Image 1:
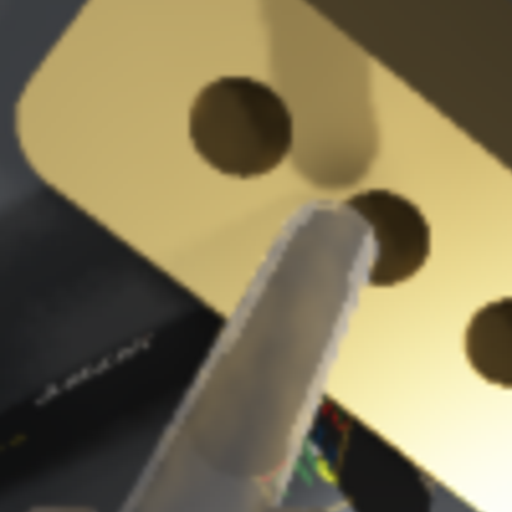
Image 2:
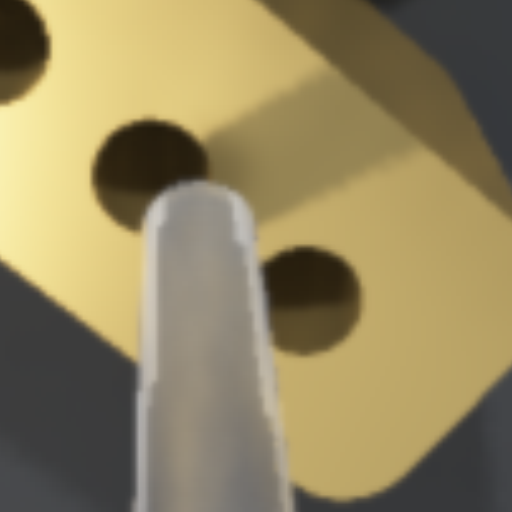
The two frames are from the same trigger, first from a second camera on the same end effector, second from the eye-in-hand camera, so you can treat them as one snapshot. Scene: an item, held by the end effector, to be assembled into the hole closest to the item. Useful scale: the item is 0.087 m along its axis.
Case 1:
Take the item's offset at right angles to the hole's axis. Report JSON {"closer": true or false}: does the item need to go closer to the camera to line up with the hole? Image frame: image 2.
{"closer": true}
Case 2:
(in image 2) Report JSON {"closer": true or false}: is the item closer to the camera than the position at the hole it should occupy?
{"closer": false}
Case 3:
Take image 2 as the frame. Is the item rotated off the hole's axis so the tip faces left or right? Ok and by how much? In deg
left, 1 degree
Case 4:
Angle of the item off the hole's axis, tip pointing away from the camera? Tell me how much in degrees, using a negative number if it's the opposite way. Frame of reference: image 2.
-2
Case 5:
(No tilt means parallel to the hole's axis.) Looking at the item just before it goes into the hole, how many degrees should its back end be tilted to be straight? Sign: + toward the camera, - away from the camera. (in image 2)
+2°
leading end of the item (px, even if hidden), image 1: [329, 244]
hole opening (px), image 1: [380, 238]
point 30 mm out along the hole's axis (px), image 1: [347, 349]
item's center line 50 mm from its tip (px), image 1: [235, 439]
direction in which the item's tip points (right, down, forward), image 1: [0.03, -0.43, 0.90]
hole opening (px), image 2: [151, 177]
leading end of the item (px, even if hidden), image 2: [199, 232]
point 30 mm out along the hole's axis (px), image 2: [142, 288]
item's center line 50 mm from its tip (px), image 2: [214, 505]
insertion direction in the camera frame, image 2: [-0.01, -0.43, 0.90]
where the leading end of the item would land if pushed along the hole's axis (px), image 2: [199, 203]
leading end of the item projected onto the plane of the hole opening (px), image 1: [339, 216]
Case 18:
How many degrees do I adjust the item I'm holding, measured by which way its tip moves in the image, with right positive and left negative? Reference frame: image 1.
-2°
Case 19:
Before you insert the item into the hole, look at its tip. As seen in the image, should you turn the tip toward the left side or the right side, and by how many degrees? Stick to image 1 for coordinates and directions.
The left side, 2 degrees
